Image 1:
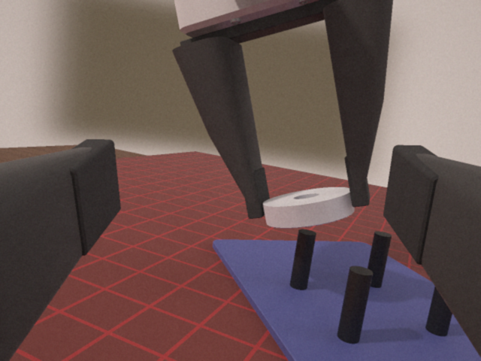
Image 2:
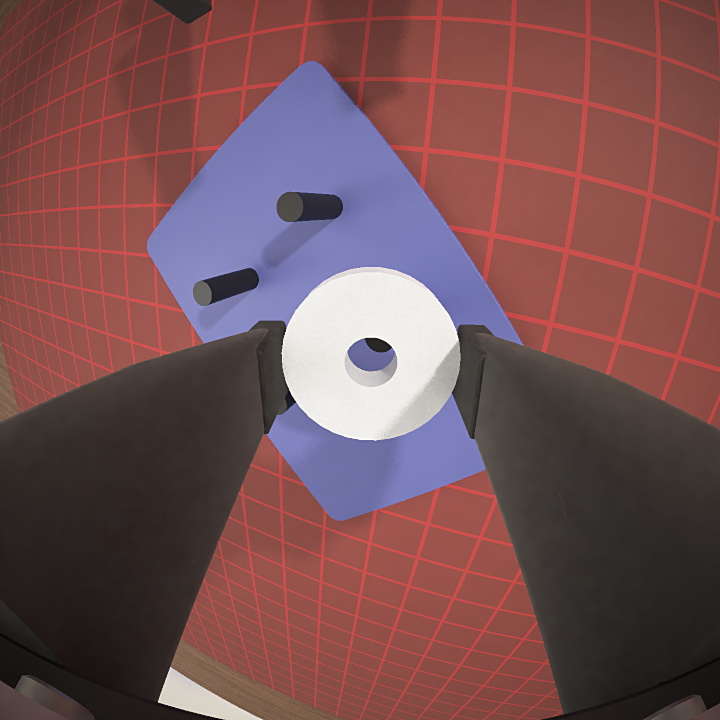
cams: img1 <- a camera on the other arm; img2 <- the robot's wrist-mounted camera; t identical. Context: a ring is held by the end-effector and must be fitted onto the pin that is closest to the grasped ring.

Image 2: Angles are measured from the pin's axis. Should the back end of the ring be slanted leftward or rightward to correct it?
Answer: It should be slanted leftward.
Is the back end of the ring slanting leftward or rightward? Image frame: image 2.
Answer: It slants rightward.
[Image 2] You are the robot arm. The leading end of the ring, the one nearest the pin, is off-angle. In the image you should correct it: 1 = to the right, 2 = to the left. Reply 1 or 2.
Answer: 1
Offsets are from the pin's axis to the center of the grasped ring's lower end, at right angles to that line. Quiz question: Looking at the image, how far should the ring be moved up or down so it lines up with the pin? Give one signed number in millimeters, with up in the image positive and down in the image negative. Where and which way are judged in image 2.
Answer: +1 mm
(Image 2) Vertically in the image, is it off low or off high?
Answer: Low
